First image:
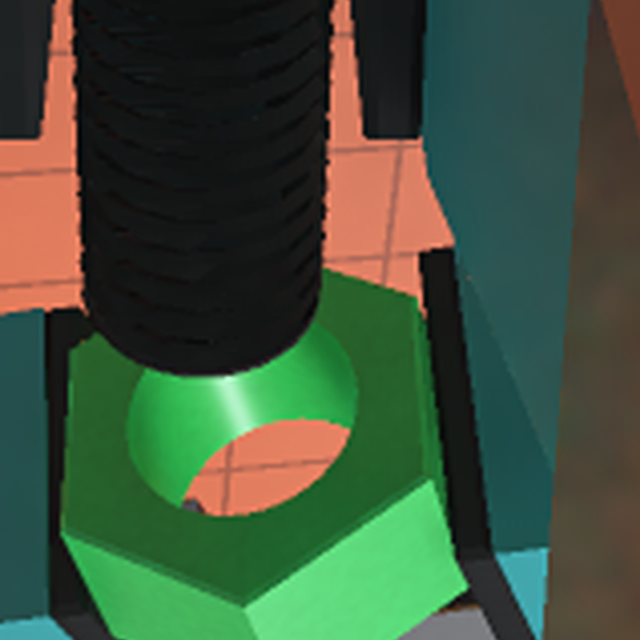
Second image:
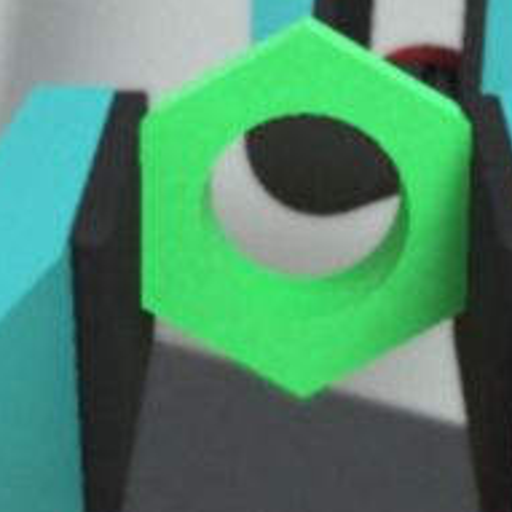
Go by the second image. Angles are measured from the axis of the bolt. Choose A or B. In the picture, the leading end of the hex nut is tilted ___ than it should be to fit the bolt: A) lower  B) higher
B
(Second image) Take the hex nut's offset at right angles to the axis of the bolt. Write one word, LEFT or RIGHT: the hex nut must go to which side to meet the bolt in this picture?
LEFT
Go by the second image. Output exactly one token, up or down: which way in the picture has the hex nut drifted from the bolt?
down
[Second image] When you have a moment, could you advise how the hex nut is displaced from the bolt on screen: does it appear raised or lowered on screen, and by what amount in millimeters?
Lowered, 2.7 mm
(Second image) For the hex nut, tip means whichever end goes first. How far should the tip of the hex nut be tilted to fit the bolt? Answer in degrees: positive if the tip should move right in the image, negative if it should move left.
+14°
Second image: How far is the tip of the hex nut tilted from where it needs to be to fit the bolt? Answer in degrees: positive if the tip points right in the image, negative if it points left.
-14°
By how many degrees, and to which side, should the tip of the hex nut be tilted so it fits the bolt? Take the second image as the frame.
14° to the right
